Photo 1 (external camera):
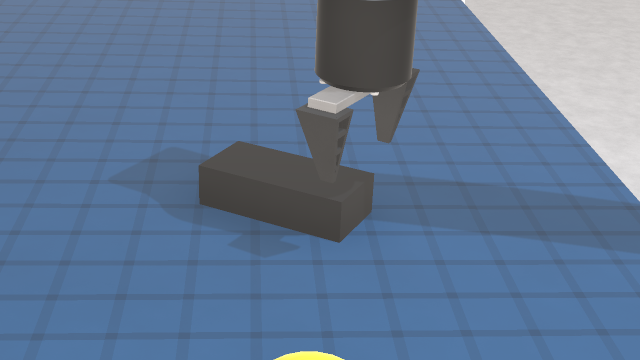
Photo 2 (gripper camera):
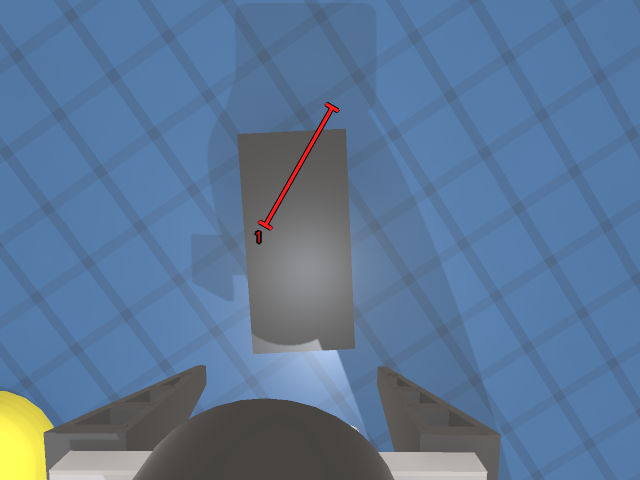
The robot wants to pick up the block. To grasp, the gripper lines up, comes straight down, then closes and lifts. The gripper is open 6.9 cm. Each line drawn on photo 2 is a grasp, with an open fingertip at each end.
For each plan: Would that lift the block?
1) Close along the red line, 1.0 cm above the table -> No.
